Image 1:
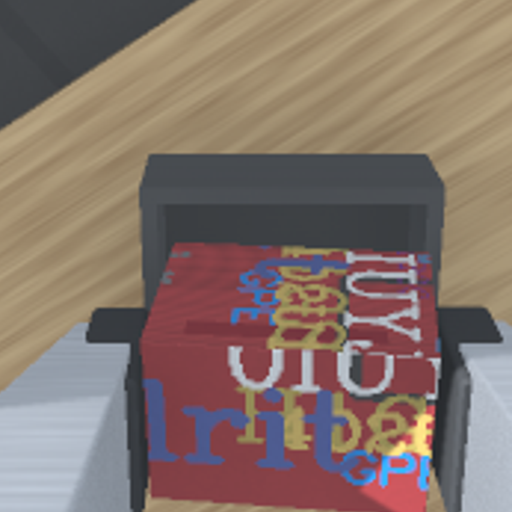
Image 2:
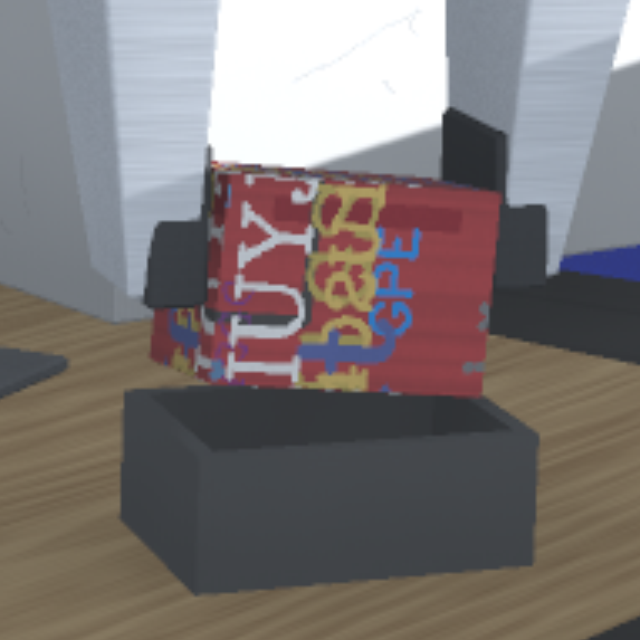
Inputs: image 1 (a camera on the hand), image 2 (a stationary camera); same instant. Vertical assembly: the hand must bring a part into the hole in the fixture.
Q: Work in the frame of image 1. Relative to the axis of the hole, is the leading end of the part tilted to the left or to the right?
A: Right
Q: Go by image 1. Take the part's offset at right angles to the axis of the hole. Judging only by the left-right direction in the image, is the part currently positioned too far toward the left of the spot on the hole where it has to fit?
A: No
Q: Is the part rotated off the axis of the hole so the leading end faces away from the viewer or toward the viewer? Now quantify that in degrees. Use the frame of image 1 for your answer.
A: Toward, 6 degrees
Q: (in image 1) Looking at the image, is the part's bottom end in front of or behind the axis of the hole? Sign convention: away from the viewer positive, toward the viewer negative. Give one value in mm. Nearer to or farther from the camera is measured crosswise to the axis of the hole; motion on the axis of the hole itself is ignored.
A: +2.8
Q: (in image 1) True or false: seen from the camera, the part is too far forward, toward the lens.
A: False
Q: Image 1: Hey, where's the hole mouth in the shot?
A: (290, 292)
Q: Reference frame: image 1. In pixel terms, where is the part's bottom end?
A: (299, 321)
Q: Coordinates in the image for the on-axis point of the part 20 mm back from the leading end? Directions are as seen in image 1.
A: (288, 415)
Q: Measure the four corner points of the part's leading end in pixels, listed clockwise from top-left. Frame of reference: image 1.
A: (175, 241), (429, 252), (417, 396), (181, 383)
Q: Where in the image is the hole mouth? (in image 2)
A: (328, 411)
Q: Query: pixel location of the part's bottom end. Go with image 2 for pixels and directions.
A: (313, 378)
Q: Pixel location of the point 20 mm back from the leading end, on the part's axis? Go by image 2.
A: (331, 202)
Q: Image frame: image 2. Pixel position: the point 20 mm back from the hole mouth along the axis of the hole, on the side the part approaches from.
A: (335, 237)
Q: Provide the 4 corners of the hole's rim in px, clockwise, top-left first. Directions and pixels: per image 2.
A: (147, 393), (434, 375), (513, 429), (213, 451)
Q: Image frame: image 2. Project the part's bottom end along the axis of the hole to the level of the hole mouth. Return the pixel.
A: (312, 406)
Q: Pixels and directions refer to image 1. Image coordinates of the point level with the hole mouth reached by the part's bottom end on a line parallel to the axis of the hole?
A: (298, 310)
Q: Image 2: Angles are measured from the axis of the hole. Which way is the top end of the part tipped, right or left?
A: It's tipped right.
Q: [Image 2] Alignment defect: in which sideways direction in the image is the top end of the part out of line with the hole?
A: Right
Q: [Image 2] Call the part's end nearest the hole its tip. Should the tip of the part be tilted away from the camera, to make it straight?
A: Yes
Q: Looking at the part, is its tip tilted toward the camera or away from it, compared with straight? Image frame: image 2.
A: toward
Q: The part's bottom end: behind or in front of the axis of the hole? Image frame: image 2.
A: Behind
